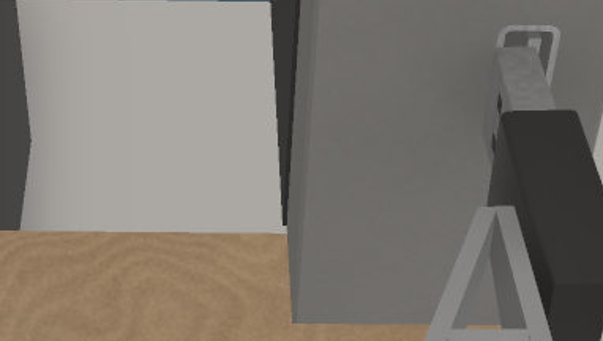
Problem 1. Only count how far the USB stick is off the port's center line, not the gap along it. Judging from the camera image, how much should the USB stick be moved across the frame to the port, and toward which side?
1.6 mm toward the right
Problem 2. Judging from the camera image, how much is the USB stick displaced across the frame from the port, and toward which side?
1.6 mm toward the left
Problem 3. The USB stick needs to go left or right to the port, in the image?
Right
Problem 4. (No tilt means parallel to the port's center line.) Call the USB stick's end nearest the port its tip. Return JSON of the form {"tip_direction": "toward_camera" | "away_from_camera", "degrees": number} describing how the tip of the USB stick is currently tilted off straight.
{"tip_direction": "toward_camera", "degrees": 2}
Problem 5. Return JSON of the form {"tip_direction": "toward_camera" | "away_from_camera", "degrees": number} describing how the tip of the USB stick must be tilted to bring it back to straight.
{"tip_direction": "away_from_camera", "degrees": 2}
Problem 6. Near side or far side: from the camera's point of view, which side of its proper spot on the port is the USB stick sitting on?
Far side
